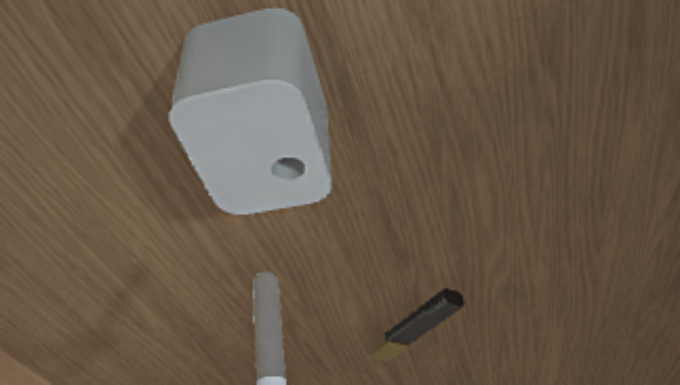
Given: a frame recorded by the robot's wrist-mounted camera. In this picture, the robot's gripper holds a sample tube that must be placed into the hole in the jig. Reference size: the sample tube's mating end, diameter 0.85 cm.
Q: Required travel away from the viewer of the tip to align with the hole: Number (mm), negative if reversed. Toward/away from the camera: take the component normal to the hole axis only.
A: -5.8
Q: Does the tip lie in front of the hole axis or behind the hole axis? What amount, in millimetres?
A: 5.8 mm behind
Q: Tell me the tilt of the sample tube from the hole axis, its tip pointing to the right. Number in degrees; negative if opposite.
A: -4
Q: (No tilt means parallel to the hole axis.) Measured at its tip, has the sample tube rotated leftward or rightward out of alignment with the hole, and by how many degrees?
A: Leftward, 4°
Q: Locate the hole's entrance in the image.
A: (288, 169)
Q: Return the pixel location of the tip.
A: (265, 273)
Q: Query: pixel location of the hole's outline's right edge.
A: (305, 170)
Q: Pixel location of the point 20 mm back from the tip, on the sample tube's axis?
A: (268, 328)
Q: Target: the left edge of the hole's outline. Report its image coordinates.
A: (272, 169)
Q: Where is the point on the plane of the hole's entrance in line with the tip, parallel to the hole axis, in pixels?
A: (267, 180)
